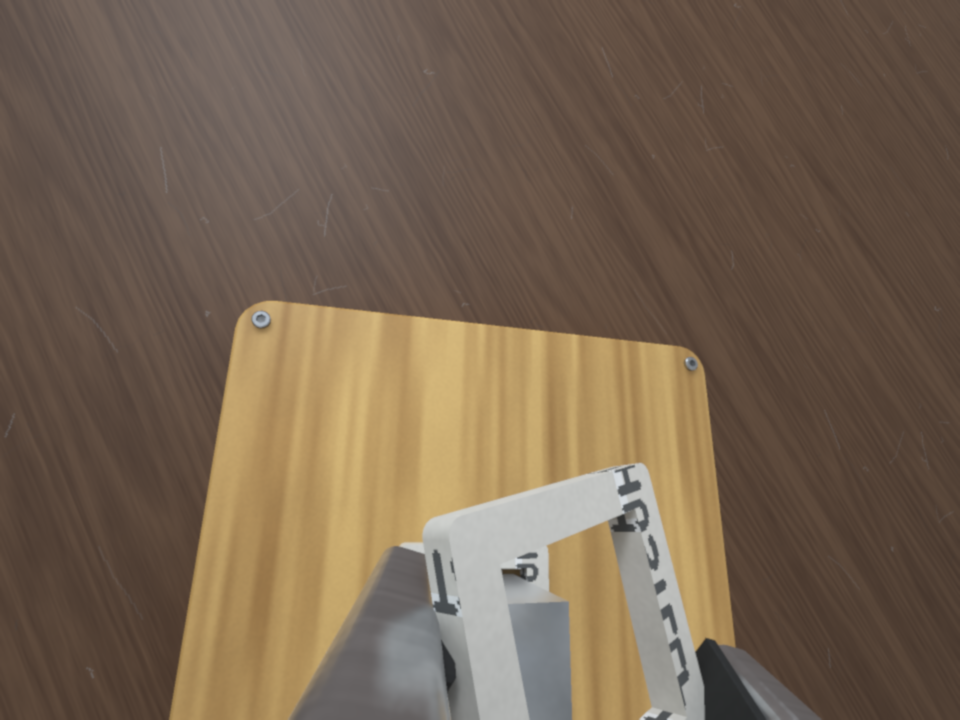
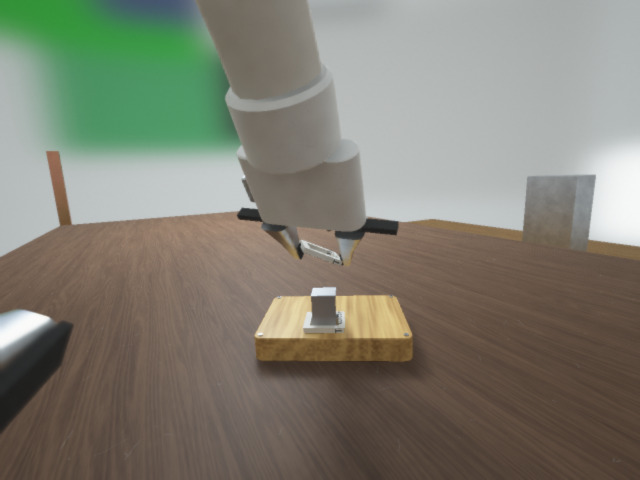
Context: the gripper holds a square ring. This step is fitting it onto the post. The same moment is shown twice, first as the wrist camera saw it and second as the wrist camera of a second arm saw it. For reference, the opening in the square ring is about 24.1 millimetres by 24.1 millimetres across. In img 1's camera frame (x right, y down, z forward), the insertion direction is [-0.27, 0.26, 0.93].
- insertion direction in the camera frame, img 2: [0.04, 0.98, 0.20]
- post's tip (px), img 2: (323, 291)

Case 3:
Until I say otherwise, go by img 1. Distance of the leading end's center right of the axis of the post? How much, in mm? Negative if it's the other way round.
-3.5

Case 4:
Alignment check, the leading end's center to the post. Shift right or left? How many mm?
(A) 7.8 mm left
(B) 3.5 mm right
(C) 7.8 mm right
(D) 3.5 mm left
B
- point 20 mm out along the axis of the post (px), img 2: (323, 269)
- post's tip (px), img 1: (514, 670)
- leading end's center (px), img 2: (319, 254)
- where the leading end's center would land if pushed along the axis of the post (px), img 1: (494, 591)
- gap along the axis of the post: 29.5 mm
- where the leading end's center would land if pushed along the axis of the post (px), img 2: (320, 287)

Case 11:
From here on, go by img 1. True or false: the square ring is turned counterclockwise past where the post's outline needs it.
True

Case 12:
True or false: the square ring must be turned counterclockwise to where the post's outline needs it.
False

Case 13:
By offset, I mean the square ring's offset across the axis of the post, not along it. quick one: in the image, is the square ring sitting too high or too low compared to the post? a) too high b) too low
a

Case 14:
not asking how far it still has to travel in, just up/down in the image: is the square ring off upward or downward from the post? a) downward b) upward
b

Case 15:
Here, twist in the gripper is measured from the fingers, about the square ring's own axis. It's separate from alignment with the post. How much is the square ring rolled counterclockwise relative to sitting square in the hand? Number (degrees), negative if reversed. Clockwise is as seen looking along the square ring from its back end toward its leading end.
30

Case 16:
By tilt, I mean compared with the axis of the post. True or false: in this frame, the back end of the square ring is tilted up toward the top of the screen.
True

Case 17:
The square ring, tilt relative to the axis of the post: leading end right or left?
left

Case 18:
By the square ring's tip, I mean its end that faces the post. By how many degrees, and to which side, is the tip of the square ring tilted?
24° to the left
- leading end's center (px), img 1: (570, 642)

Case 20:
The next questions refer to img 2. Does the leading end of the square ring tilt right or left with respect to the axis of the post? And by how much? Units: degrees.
left, 24 deg

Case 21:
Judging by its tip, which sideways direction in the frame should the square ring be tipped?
Right
